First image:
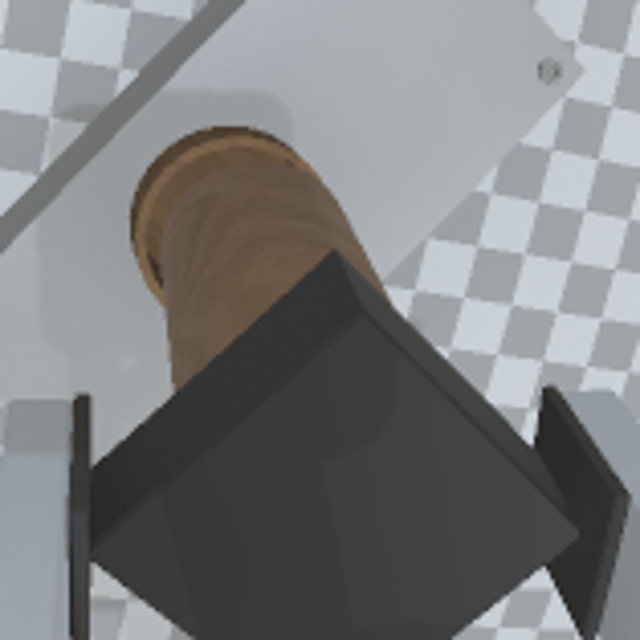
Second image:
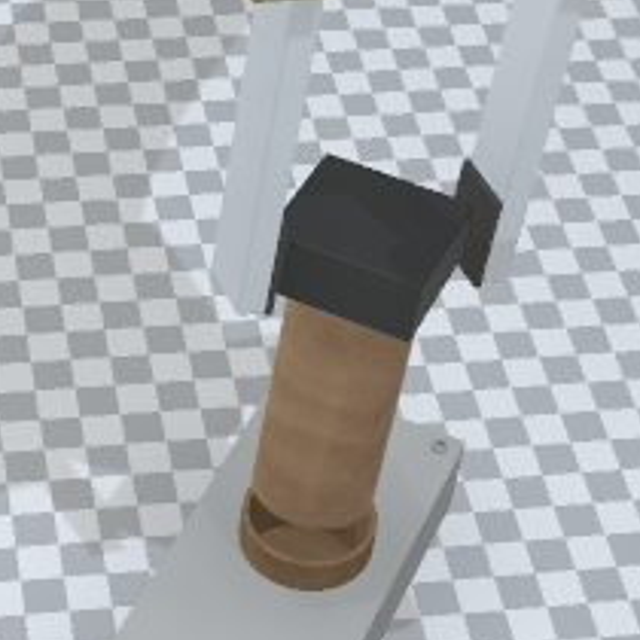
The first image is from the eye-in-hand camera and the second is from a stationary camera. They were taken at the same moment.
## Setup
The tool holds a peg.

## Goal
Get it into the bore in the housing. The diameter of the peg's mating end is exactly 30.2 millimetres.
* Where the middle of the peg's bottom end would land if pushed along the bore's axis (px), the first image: [243, 231]
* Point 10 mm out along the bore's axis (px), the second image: [314, 487]
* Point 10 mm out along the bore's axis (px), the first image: [248, 254]
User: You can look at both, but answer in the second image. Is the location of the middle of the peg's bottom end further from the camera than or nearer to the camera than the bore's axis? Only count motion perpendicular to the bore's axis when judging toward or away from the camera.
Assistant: Nearer
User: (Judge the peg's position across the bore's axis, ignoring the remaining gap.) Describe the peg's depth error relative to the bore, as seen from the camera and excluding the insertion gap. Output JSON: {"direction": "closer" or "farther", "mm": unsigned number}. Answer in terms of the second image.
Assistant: {"direction": "closer", "mm": 1}
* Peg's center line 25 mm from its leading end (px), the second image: [328, 415]
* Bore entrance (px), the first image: [237, 237]
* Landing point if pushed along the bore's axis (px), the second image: [307, 517]
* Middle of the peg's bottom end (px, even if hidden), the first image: [255, 247]
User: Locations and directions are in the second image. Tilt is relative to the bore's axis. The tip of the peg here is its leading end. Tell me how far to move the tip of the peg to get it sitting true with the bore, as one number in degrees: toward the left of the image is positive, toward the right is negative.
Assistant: -2°
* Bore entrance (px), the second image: [309, 513]
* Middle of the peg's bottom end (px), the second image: [311, 492]
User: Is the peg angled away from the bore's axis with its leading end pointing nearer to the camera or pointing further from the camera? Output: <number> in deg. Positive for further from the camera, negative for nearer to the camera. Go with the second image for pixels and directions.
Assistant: -6
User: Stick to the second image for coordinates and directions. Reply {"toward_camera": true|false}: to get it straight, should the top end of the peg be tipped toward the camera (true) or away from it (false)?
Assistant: {"toward_camera": true}
